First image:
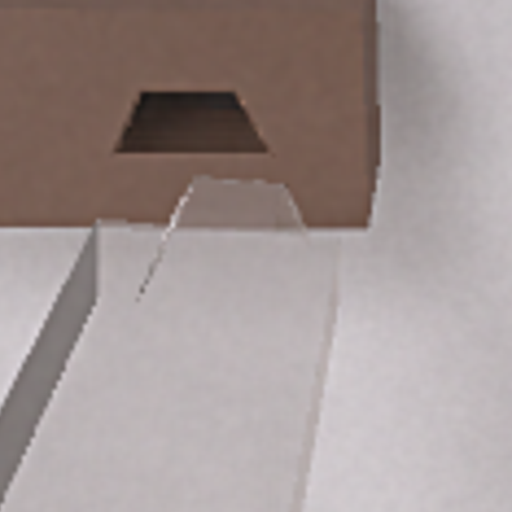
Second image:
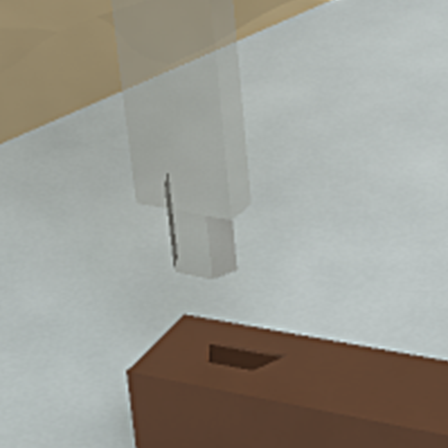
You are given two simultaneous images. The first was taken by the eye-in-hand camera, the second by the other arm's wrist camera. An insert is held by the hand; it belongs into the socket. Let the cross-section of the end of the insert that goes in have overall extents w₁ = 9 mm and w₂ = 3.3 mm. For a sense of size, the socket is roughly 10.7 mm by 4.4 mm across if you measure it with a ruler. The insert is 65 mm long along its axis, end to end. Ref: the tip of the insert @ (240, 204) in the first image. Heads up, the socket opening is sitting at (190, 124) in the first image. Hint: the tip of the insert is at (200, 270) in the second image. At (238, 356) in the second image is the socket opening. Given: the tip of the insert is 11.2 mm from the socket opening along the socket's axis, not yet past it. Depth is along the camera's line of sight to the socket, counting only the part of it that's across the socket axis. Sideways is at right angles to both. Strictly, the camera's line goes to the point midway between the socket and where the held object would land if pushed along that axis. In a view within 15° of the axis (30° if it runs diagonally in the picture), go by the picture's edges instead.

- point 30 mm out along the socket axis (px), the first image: (95, 323)
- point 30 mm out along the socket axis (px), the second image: (219, 141)
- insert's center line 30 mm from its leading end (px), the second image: (176, 46)
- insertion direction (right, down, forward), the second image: [0.09, 0.89, 0.44]
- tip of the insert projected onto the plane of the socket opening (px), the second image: (207, 346)
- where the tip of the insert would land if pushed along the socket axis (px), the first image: (262, 140)
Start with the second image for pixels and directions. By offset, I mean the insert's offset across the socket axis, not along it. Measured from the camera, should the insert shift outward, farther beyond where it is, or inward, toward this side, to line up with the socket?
Inward
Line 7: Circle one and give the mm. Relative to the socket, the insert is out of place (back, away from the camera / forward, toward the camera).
Back, away from the camera, 3.4 mm
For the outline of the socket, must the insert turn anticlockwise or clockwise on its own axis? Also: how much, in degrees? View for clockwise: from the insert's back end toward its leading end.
anticlockwise, 5°
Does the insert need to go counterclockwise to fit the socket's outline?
Yes
